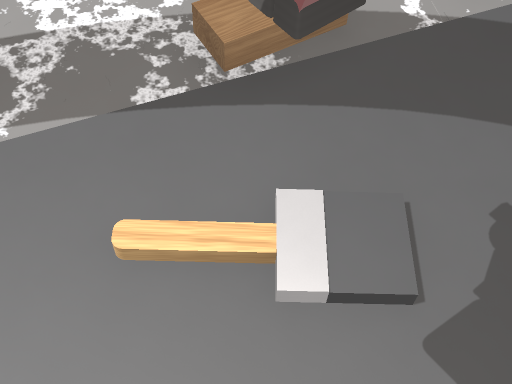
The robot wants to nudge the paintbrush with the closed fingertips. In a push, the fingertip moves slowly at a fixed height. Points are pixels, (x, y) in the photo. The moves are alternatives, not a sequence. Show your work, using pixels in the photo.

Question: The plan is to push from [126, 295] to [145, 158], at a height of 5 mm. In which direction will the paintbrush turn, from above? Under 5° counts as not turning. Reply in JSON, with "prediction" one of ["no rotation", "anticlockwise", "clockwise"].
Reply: Center of mass: [294, 243]
Looking along the push, its line passes 86 mm left of the center of mass.
Pushing on the left turns it clockwise.
Answer: {"prediction": "clockwise"}

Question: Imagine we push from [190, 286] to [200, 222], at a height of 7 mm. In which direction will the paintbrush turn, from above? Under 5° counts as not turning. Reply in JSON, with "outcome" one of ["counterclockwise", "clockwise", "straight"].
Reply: Center of mass: [294, 243]
Looking along the push, its line passes 52 mm left of the center of mass.
Pushing on the left turns it clockwise.
Answer: {"outcome": "clockwise"}
